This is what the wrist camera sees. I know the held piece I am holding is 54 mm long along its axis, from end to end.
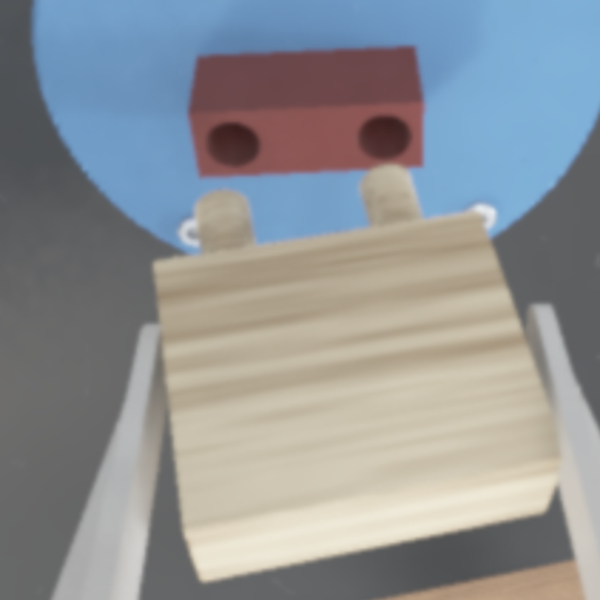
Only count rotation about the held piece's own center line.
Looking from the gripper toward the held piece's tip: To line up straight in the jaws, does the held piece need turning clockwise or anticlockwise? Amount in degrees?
Anticlockwise, 2.0 deg
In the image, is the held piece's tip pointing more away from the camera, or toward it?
Away
